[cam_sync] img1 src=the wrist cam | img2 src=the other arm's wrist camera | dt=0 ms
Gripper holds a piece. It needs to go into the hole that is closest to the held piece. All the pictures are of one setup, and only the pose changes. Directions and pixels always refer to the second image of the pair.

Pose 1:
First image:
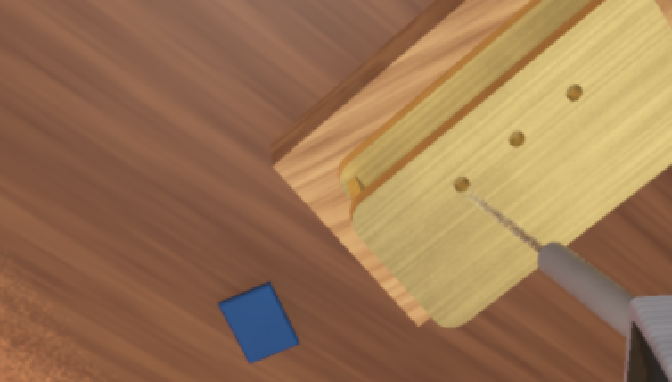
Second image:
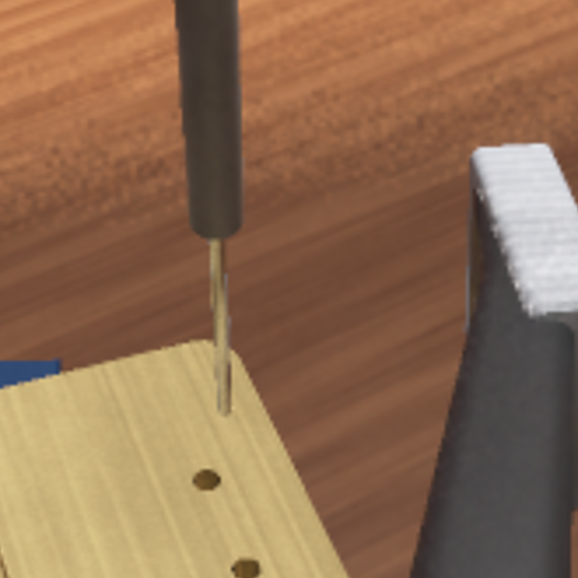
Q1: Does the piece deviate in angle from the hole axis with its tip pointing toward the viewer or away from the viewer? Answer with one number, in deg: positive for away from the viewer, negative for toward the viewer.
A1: 10

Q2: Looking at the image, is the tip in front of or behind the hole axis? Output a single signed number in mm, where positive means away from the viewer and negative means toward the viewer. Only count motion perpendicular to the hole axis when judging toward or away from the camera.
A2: 0

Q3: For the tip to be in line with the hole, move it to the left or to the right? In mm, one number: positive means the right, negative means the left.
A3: -2
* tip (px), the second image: (225, 420)

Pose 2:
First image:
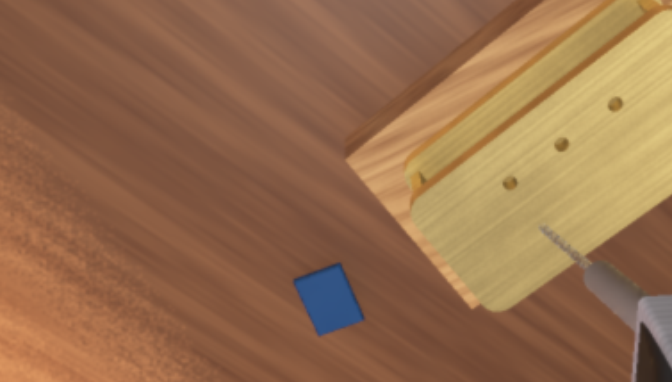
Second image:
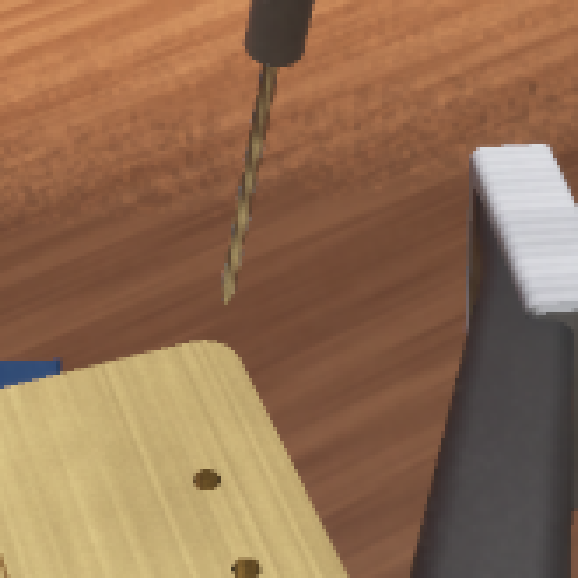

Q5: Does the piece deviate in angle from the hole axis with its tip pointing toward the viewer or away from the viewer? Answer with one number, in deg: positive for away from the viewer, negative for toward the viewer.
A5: 8

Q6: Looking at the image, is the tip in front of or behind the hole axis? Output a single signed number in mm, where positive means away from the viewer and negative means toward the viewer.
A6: -2

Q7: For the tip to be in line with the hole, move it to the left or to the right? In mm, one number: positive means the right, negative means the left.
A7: -2
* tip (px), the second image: (225, 303)

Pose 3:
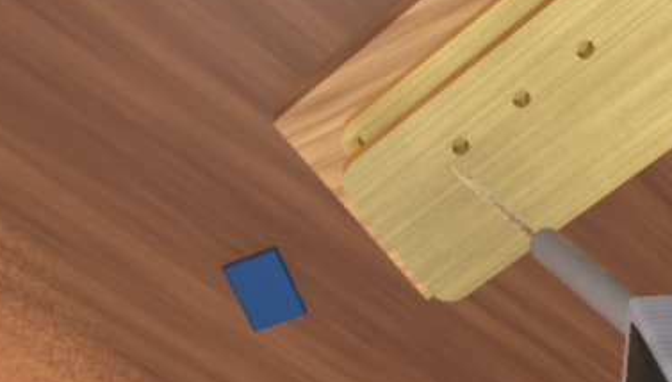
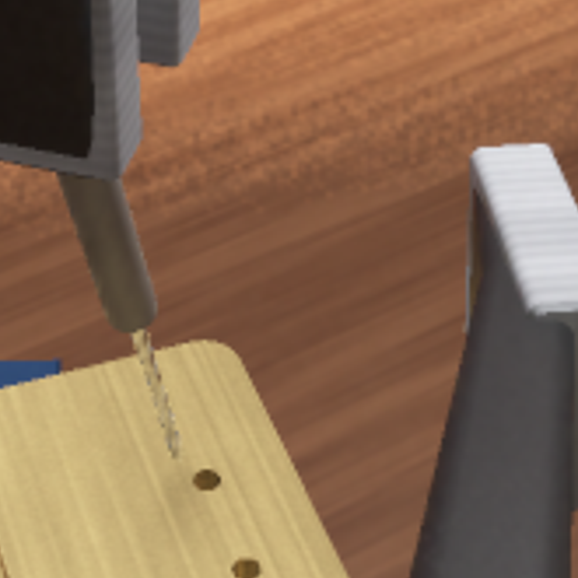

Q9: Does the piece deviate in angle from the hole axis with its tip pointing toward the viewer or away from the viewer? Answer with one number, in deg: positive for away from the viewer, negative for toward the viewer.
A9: 16

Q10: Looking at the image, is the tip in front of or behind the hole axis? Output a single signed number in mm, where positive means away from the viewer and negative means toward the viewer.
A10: 3

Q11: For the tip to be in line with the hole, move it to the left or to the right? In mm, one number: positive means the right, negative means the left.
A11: 3
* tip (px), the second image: (180, 461)

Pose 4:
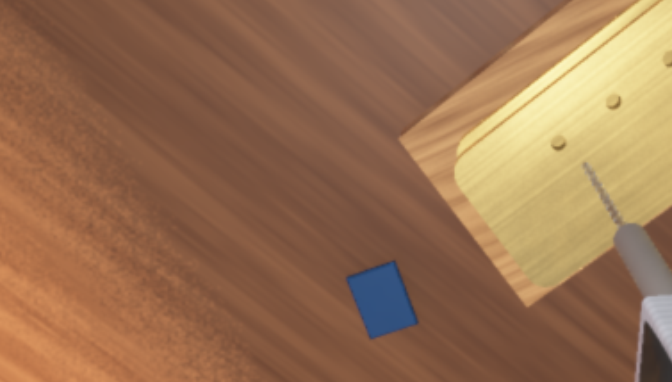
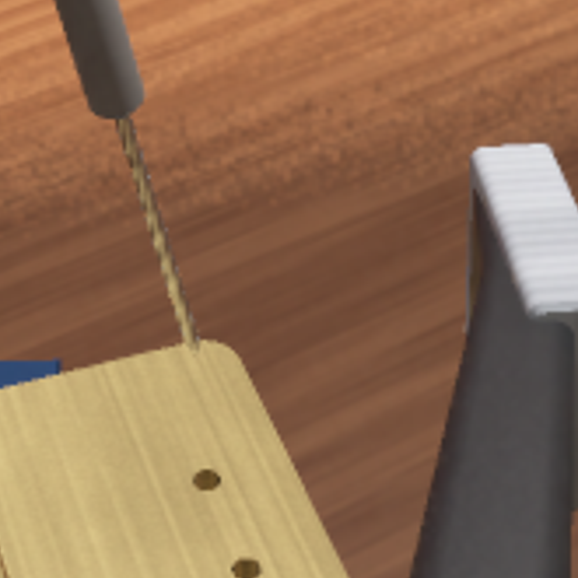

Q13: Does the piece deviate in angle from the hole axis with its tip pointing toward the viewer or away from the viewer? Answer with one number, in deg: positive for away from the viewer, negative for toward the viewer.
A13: 4

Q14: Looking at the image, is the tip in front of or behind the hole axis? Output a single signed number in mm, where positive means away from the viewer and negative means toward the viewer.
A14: -3

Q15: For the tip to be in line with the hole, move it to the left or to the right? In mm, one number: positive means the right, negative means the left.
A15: 1
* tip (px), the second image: (197, 356)

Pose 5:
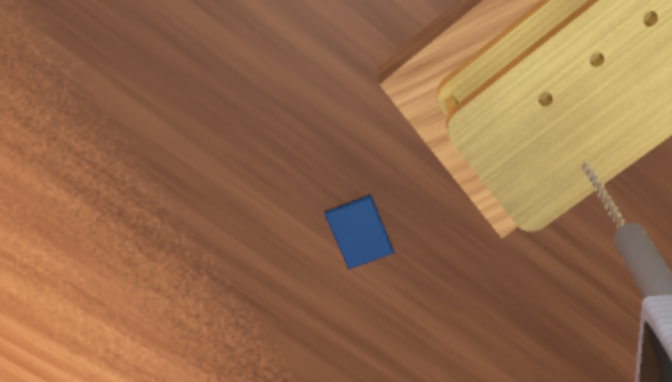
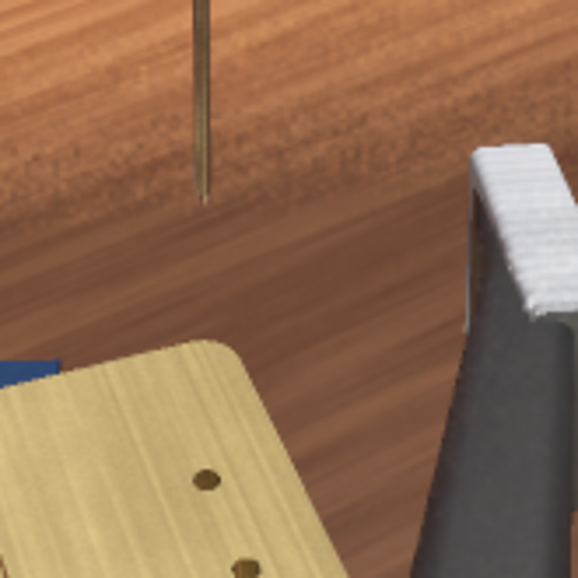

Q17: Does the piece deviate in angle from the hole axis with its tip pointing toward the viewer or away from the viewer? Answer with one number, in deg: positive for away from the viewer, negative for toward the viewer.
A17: 0

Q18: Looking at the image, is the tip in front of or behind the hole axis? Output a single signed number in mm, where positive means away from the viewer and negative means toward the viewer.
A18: 0

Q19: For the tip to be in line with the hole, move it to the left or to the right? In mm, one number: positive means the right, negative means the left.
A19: 0
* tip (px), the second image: (203, 204)

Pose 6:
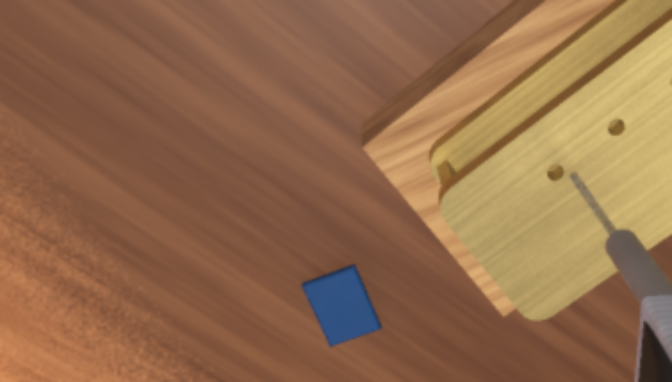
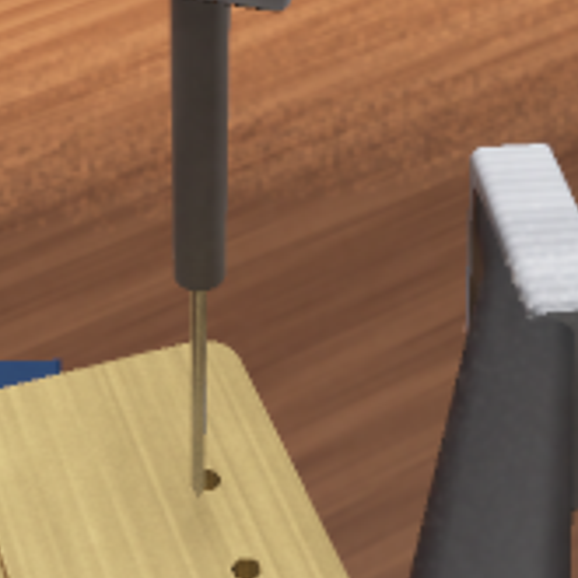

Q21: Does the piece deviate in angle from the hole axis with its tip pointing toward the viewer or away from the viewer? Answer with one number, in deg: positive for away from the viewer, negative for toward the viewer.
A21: 2

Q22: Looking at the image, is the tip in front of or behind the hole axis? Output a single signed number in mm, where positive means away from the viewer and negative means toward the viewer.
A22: -3

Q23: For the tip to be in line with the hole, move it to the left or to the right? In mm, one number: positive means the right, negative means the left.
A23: 1
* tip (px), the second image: (198, 498)
